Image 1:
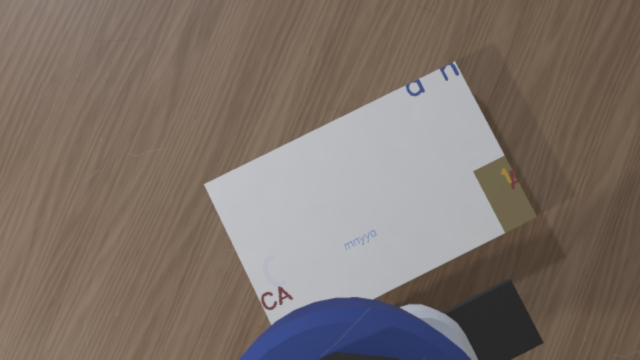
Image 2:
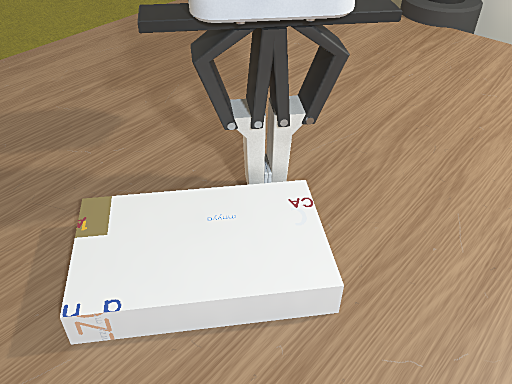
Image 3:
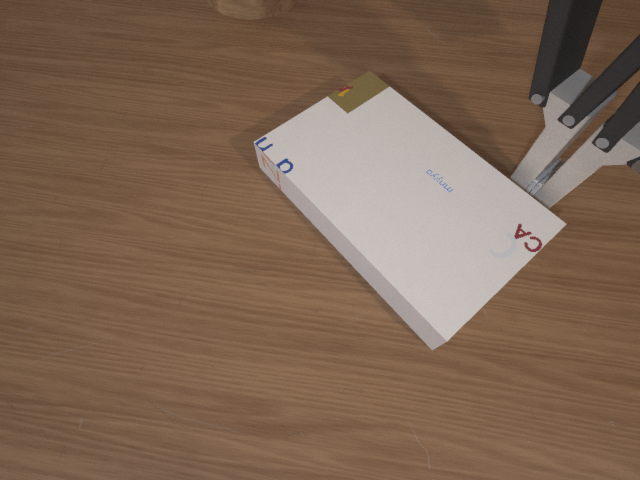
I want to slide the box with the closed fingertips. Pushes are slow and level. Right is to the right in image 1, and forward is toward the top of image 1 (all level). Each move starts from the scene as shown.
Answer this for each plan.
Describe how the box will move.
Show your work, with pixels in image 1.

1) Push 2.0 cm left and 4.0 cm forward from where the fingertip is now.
Center of mass: (368, 202)
Path: (341, 355) to (300, 271)
Looking along the push, its line passes 4.4 cm left of the center of mass.
Pushing on the left turns it clockwise.
Answer: It slides, and turns clockwise by about 20° (seen from above).

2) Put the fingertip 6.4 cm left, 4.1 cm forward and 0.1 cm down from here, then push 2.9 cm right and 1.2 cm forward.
Center of mass: (368, 202)
Path: (209, 268) to (269, 243)
The line of the push goes through the center of mass.
That leaves almost no lever to turn it.
Answer: It slides along with almost no turn.

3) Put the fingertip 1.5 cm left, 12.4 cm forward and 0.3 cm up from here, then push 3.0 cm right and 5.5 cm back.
Center of mass: (368, 202)
Path: (309, 97) to (372, 209)
The line of the push goes through the center of mass.
That leaves almost no lever to turn it.
Answer: It slides along with almost no turn.

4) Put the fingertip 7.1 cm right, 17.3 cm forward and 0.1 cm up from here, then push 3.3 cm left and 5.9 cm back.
Center of mass: (368, 202)
Path: (482, 2) to (417, 120)
Looking along the push, its line passes 0.2 cm left of the center of mass.
That leaves almost no lever to turn it.
Answer: It slides along with almost no turn.

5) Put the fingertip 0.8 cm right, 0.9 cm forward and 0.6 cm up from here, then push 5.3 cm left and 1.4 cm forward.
Center of mass: (368, 202)
Path: (358, 336) to (245, 307)
Looking along the push, its line passes 6.3 cm left of the center of mass.
Pushing on the left turns it clockwise.
Answer: It slides, and turns clockwise by about 20° (seen from above).
